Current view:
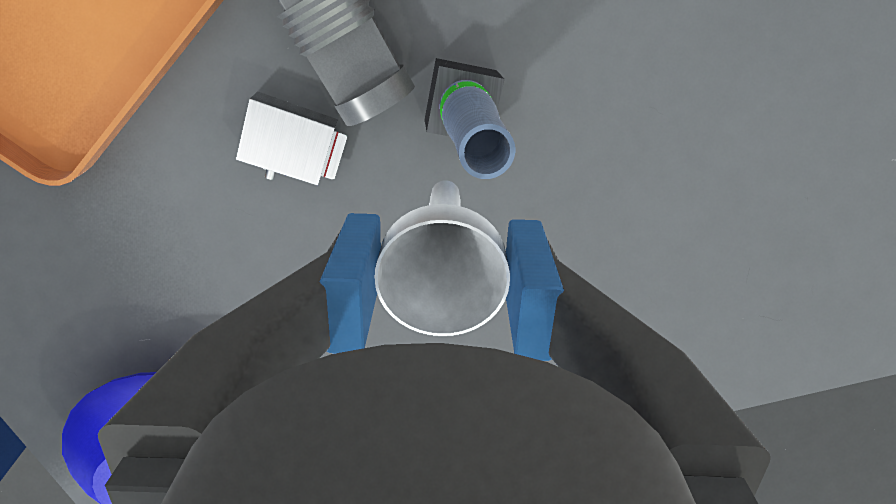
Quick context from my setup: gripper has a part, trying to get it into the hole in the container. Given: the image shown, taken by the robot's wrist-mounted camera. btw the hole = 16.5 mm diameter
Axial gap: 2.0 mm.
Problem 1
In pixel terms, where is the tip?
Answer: (445, 193)

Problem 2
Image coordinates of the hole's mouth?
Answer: (487, 152)

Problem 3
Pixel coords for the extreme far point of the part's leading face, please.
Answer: (449, 205)

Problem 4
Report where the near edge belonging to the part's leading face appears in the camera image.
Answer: (441, 181)

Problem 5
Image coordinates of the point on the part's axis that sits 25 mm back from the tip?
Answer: (444, 222)

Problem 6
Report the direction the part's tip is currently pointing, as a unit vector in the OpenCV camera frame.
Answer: [0.01, -0.47, 0.88]

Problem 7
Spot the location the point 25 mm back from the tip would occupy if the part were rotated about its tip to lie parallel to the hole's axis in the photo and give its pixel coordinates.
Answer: (451, 222)

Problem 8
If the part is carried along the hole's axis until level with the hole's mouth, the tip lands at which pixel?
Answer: (445, 191)

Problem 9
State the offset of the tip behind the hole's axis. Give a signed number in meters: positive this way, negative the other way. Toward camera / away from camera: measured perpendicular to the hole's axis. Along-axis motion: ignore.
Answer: +0.0090

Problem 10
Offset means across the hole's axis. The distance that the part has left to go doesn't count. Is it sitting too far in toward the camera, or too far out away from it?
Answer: Too far out away from it

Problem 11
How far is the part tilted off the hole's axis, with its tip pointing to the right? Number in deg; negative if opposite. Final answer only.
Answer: +5

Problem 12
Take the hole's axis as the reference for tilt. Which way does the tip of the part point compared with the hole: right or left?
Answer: Right
